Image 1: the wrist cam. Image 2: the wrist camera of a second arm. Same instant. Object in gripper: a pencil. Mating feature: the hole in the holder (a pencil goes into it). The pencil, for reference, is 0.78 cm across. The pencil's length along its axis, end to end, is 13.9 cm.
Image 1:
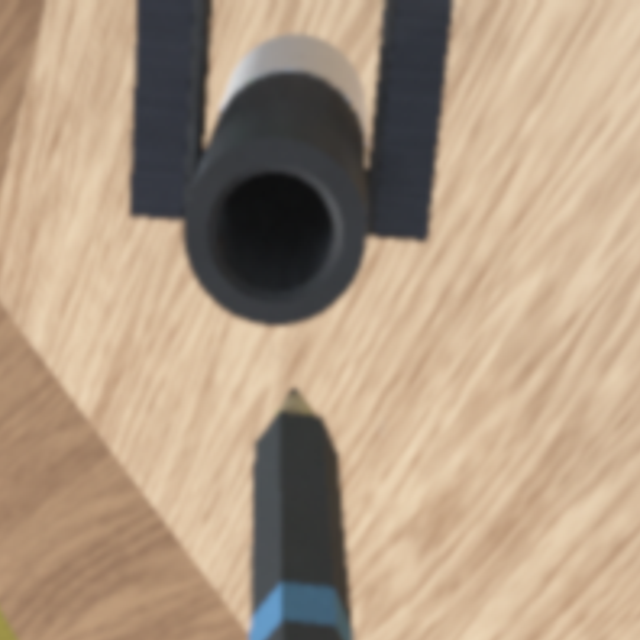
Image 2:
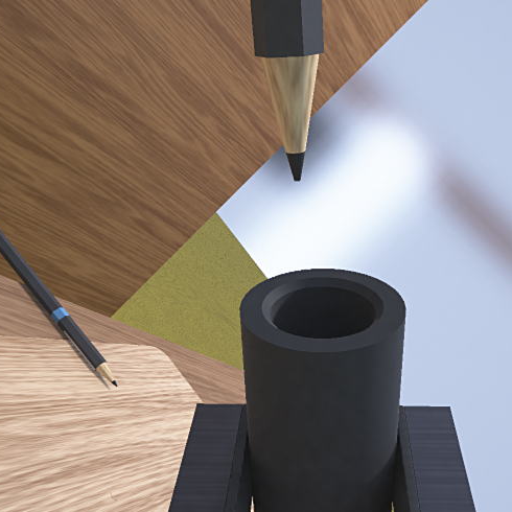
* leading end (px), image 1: (294, 391)
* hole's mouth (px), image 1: (274, 234)
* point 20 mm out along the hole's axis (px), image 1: (265, 288)
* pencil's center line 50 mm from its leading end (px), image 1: (301, 628)
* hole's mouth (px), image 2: (322, 305)
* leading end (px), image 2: (297, 180)
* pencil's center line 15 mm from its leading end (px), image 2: (289, 51)
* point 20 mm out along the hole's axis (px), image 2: (322, 125)
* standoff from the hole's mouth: 10.4 mm
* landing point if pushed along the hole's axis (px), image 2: (298, 257)
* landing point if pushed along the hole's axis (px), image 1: (297, 359)
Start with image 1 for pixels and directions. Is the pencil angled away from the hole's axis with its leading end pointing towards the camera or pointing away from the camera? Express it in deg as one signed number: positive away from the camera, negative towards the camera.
-2
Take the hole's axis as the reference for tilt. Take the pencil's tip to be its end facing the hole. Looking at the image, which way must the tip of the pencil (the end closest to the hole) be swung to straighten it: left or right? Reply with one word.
right
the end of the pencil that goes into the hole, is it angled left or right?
left
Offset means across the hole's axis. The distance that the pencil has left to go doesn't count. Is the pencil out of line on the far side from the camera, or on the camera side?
On the far side from the camera, 12.1 mm.
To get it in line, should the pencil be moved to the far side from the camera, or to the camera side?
To the camera side, 12.1 mm.
